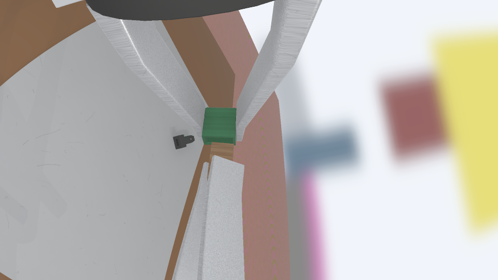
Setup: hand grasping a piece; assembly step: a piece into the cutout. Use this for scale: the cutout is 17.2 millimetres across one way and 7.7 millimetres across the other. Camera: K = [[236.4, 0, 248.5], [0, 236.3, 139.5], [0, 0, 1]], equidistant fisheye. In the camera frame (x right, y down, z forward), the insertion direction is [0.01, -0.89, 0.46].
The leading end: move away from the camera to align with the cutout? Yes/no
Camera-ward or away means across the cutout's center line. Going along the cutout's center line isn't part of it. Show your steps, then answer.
Leading end at (222, 145), cutout at (219, 140)
Gap along the axis ≈ 0.9 mm
Pushed straight in, it lands at (222, 144)
Its miss has a component of 3.1 px away from the camera
Scale that way ≈ 0.66 px/mm
Offset = 3.1 / 0.66 = 4.7 mm
Answer: no

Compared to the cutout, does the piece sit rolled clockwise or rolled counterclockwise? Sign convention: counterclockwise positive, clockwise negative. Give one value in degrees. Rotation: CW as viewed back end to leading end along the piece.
-5

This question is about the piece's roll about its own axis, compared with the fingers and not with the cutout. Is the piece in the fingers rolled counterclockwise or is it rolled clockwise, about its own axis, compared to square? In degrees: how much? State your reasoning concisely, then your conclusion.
Across its leading end, its midline runs from (211, 144) to (233, 146)
Square in the fingers, that would run from (212, 141) to (232, 149)
So it's rolled about 24° counterclockwise
Answer: counterclockwise, 24°

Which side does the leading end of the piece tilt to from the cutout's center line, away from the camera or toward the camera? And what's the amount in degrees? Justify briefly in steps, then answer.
If it were straight, the piece would be seen about 64° from end-on
It's seen about 51° from end-on
Its back end leans 64 - 51 = 13° toward the camera, so its leading end points away from the camera
Answer: away, 13°

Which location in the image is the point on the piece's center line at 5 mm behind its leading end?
(222, 151)

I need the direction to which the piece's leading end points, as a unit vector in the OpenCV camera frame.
[0.01, -0.76, 0.65]
